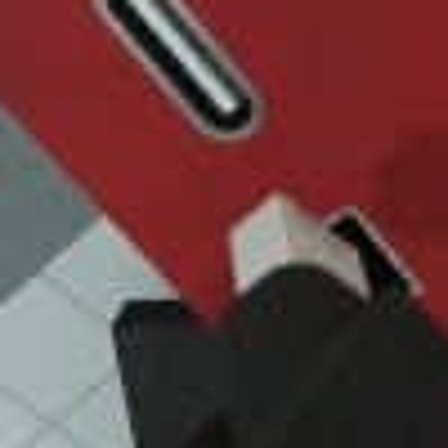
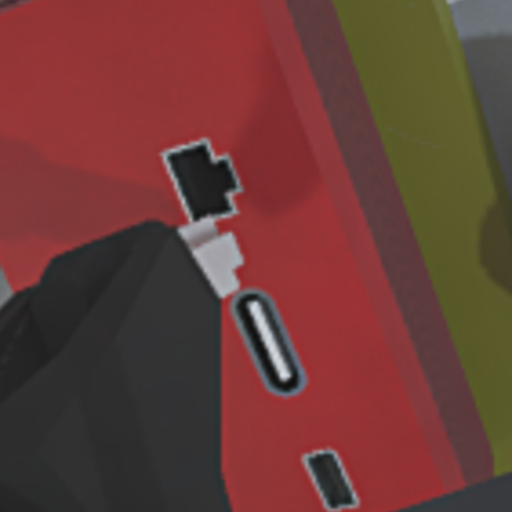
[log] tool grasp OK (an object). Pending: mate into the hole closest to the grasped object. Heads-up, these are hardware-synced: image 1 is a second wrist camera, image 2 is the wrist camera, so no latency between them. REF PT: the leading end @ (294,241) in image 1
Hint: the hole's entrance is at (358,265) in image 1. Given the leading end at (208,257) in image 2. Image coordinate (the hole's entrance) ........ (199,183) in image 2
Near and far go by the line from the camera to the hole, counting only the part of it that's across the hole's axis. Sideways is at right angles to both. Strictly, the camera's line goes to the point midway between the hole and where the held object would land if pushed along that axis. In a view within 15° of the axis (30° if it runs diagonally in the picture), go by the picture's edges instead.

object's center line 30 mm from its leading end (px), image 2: (98,313)
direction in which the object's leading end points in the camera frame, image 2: [0.30, -0.12, 0.95]
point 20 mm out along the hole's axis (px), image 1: (328,366)
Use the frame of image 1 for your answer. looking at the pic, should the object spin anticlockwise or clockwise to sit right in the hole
clockwise
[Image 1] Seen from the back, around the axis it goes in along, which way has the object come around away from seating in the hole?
Counterclockwise
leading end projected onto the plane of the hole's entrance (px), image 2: (220,234)
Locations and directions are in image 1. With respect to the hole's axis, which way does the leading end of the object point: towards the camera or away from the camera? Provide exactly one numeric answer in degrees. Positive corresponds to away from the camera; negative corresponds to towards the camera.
-1
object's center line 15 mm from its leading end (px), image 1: (313,330)
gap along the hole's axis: 8.1 mm
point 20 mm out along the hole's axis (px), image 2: (165,237)
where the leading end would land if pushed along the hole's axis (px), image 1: (309,204)
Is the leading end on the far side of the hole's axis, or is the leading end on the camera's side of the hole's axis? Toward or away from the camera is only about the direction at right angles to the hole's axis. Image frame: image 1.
camera's side
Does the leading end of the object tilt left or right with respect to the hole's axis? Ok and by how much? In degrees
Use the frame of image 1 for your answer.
left, 18°
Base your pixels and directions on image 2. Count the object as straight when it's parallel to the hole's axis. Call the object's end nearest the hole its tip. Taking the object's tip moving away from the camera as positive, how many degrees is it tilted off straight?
2°
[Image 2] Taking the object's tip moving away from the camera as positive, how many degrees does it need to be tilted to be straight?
-2°
